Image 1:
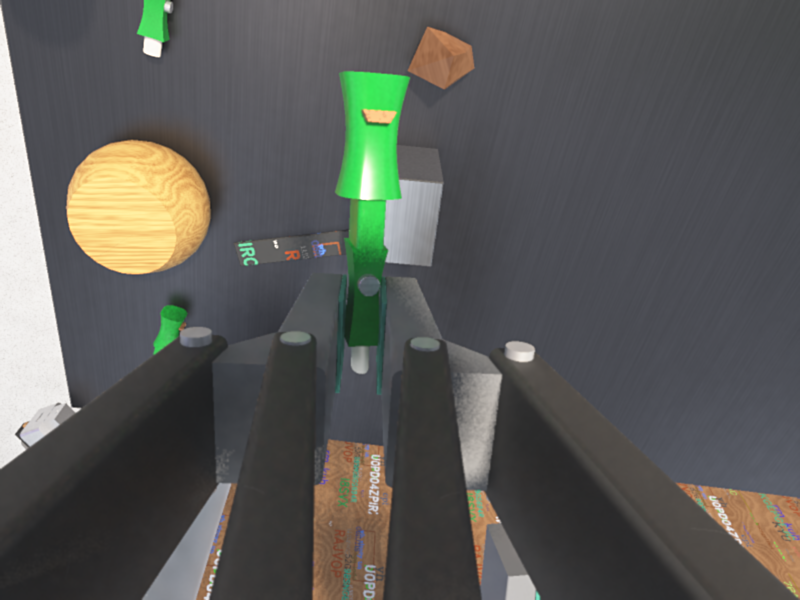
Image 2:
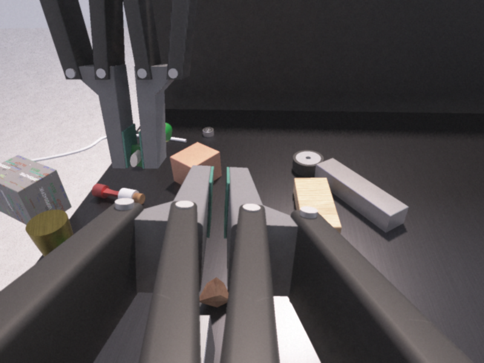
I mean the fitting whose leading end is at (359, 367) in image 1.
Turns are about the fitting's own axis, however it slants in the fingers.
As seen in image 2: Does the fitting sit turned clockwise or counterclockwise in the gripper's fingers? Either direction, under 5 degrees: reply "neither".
clockwise

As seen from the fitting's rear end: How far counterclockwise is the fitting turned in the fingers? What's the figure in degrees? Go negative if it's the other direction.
11
